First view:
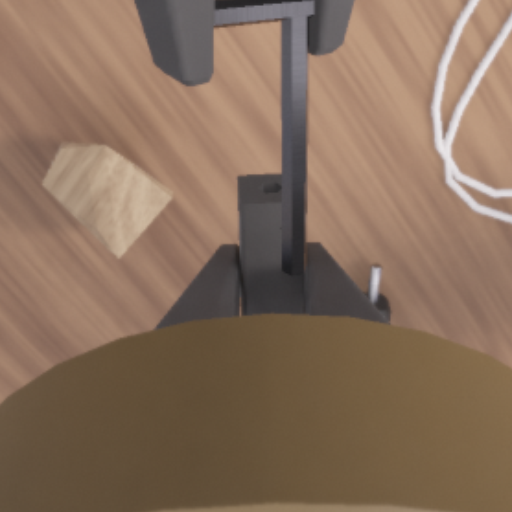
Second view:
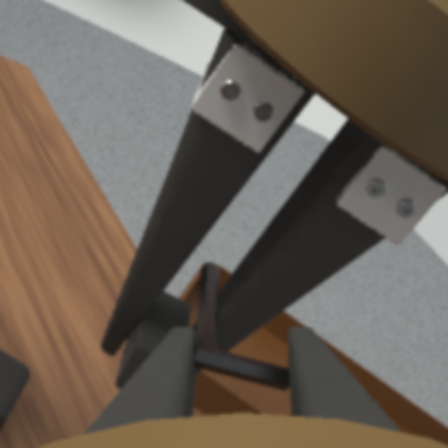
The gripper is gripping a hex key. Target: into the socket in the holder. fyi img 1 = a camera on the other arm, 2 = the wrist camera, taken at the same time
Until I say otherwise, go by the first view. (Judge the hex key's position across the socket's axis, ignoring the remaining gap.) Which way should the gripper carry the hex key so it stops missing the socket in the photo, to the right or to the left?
It should carry it to the left.

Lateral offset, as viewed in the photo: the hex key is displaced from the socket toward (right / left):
Right

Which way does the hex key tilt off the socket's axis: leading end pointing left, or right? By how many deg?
Right, 0.3°

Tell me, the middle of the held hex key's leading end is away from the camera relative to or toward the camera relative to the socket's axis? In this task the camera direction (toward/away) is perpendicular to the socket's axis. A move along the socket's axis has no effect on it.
Toward

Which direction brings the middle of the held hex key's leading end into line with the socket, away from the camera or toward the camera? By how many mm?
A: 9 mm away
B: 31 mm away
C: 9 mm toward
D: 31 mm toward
B

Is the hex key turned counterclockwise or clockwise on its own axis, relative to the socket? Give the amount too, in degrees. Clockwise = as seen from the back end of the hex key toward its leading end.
Can't tell exactly from this view: probably between 11.0° clockwise and 22.0° counterclockwise. I'd look again from closer, or from another side.

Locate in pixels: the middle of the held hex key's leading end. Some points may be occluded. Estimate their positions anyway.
[294, 269]

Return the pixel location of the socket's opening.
[270, 187]

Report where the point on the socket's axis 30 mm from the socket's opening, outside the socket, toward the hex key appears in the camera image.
[269, 42]

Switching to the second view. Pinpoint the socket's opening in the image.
[149, 378]

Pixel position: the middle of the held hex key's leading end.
[210, 269]

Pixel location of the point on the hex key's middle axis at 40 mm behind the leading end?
[206, 348]

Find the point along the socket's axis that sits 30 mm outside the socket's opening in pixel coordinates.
[137, 446]

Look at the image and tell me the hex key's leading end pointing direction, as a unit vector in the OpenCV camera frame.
[-0.03, -0.35, 0.94]

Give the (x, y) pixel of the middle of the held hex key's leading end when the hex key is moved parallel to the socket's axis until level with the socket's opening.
[210, 266]

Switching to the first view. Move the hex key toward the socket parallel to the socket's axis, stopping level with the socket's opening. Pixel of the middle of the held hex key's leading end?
[294, 279]
